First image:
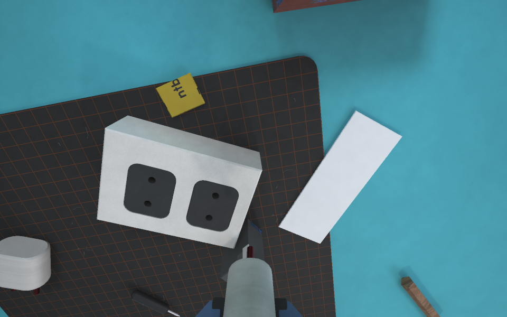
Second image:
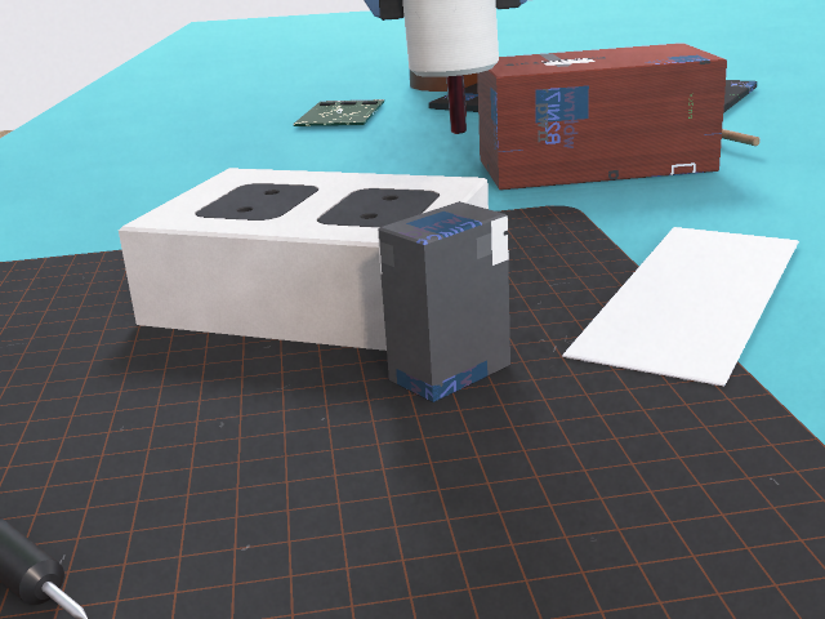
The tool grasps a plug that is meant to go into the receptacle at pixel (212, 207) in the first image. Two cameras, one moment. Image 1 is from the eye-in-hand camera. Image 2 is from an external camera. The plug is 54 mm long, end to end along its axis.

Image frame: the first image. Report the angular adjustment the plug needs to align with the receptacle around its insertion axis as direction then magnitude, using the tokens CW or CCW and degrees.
CW 16

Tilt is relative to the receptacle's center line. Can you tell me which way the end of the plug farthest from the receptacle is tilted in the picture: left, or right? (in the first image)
Left

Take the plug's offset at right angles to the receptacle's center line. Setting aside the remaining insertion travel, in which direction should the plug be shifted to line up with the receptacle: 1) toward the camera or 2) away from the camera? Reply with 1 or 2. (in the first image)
1

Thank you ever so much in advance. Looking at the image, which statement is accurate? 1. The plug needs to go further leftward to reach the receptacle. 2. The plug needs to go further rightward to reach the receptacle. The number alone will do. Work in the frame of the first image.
1

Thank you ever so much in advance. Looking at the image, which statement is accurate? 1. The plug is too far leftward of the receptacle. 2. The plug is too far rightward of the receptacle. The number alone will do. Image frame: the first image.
2
